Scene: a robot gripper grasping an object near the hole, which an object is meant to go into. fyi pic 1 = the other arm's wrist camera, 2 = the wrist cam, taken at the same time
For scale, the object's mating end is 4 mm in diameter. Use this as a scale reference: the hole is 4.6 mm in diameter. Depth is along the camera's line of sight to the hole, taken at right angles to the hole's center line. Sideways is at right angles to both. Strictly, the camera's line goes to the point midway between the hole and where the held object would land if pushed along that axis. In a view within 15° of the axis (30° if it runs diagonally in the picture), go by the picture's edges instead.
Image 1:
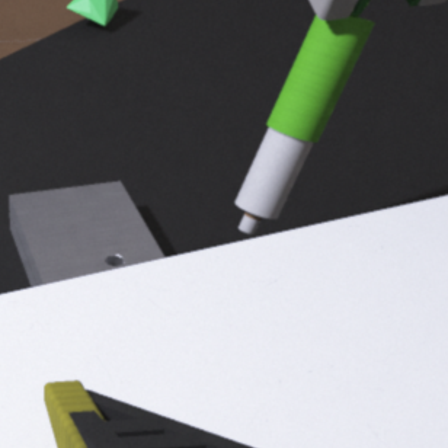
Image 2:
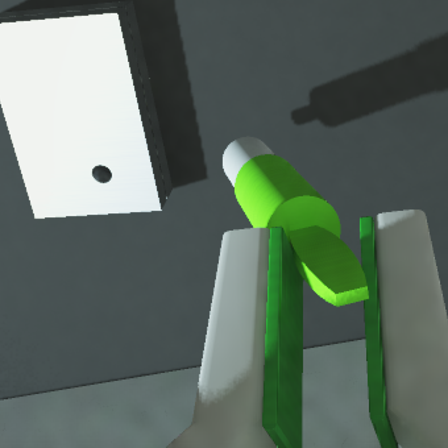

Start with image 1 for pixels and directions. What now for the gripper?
Swing the object's tail end 16° left and 17° to the near side, pivoting on its tip. Shift the object 30 mm left and 16 mm to the near side. Then guide it straight in.
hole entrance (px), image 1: (114, 260)
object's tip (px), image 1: (246, 230)
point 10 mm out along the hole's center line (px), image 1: (116, 226)
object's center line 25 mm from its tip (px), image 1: (291, 135)
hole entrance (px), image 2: (101, 174)
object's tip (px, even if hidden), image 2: (242, 154)
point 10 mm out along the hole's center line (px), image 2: (86, 195)
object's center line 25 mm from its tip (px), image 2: (265, 184)
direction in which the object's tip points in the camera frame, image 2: [-0.28, -0.20, 0.94]
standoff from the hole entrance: 2 mm
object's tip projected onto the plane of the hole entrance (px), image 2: (243, 151)
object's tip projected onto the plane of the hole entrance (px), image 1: (245, 236)

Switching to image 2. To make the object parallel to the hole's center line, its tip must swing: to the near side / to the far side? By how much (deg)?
21° to the near side
